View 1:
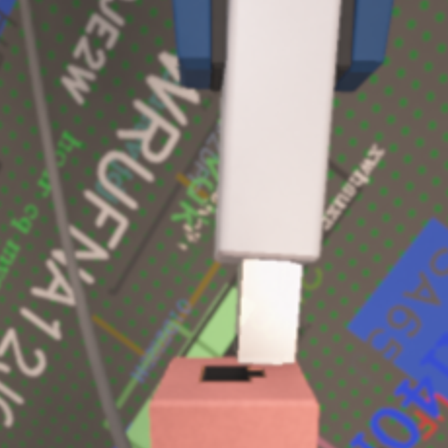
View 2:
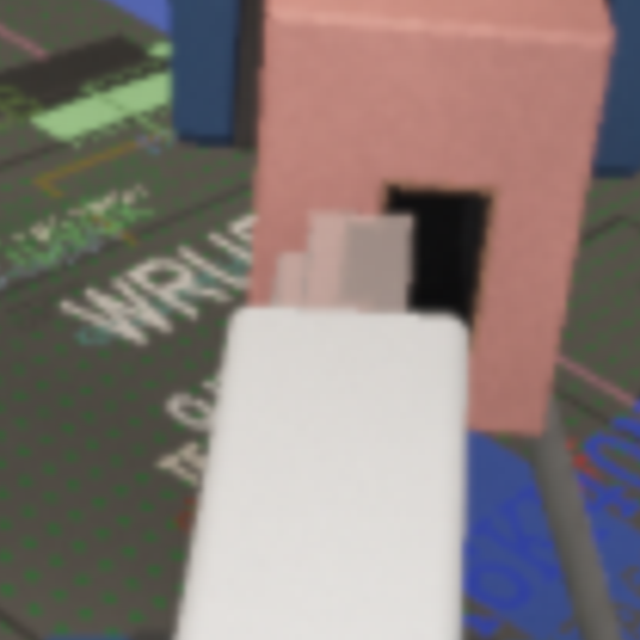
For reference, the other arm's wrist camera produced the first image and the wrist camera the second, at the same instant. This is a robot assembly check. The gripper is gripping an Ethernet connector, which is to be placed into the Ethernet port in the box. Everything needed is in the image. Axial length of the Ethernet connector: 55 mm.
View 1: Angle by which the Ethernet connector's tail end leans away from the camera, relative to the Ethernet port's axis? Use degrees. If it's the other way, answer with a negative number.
+5.9

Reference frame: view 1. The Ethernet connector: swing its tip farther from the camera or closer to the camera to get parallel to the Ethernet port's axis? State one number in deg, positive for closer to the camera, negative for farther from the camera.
-5.9

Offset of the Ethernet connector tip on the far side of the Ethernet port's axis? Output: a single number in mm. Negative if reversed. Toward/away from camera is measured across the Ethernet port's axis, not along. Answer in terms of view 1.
+0.7

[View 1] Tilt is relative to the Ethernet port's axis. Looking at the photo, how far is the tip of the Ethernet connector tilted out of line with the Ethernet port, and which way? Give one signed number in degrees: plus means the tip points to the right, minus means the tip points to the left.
-3.0°

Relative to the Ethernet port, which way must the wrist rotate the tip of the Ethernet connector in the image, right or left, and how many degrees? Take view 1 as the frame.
Right, 3.0 degrees

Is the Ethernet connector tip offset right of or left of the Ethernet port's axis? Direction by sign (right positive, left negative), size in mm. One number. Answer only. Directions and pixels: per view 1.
+4.8

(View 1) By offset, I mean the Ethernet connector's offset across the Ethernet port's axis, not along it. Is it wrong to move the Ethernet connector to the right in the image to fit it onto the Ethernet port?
Yes

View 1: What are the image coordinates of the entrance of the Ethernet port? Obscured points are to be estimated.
(225, 373)

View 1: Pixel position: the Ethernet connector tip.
(256, 361)

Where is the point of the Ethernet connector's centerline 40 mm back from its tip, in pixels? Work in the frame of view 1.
(274, 78)

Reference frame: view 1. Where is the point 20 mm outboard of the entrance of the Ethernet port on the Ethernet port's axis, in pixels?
(225, 238)

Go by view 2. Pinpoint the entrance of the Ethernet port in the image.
(430, 268)

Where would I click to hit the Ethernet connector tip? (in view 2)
(359, 284)

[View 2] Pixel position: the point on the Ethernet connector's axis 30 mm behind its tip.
(331, 589)

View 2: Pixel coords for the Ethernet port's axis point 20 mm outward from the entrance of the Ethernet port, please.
(442, 430)

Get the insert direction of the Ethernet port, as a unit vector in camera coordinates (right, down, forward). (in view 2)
[0.00, -0.63, 0.78]

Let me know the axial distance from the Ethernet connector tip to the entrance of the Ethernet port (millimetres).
1.8 mm

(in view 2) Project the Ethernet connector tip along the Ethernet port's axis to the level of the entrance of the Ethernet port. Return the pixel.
(359, 271)

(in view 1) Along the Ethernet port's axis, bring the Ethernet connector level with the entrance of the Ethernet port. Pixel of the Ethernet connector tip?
(256, 372)
